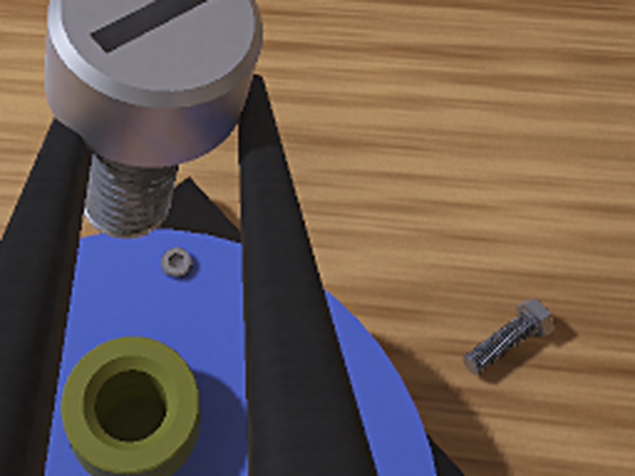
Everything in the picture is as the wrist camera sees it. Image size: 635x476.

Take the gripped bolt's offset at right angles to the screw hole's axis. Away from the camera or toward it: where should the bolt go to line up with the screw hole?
Toward it
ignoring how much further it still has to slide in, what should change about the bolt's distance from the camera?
make it closer
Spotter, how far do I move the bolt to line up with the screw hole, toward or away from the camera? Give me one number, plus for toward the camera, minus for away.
+3 mm
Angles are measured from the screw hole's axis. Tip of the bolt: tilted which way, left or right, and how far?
9° to the left
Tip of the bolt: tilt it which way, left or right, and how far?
9° to the right
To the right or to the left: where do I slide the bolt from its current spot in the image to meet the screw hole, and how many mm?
To the left, 4 mm
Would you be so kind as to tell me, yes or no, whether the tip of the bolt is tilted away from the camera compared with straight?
No
